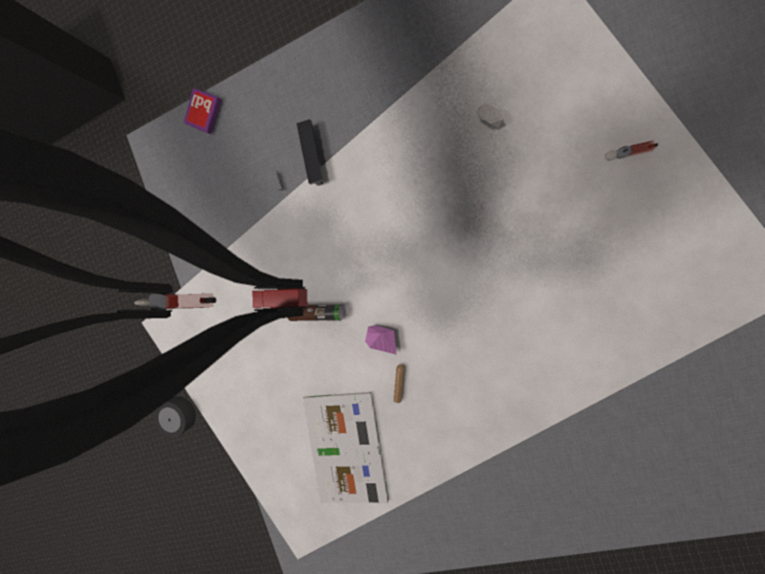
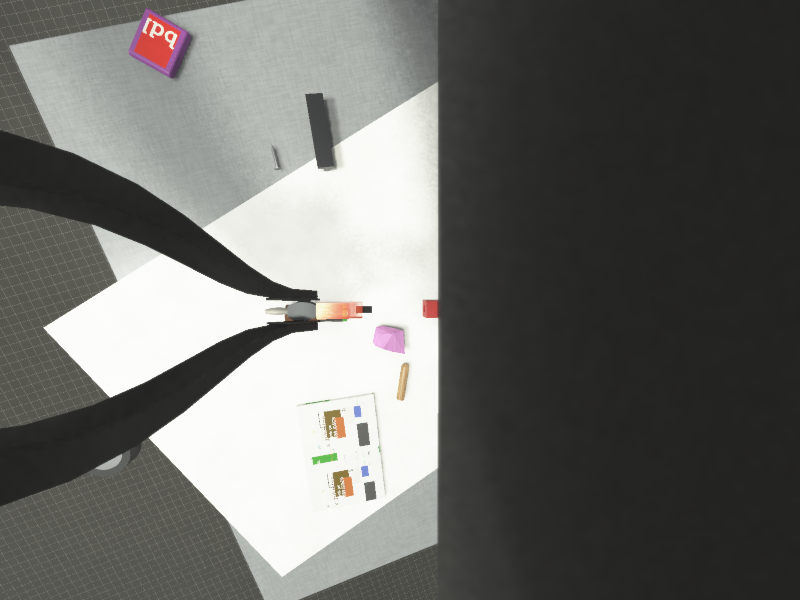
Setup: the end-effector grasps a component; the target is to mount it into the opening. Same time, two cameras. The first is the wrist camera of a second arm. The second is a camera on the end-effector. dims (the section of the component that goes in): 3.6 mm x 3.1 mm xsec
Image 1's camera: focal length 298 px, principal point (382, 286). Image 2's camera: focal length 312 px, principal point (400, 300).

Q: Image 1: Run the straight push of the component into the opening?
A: Yes. It's lined up and straight, so slide it straight in.
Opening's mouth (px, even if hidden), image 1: (258, 298)
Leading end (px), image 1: (214, 300)
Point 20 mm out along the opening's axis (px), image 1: (222, 299)
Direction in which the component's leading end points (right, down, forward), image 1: [0.98, -0.04, -0.22]
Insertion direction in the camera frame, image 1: [0.98, -0.03, -0.22]
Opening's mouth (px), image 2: (424, 308)
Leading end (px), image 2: (372, 309)
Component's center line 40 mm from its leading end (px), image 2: (282, 311)
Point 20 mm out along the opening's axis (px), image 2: (382, 309)
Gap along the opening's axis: 25 mm
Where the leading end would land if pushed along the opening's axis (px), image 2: (424, 308)
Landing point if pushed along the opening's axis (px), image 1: (258, 298)
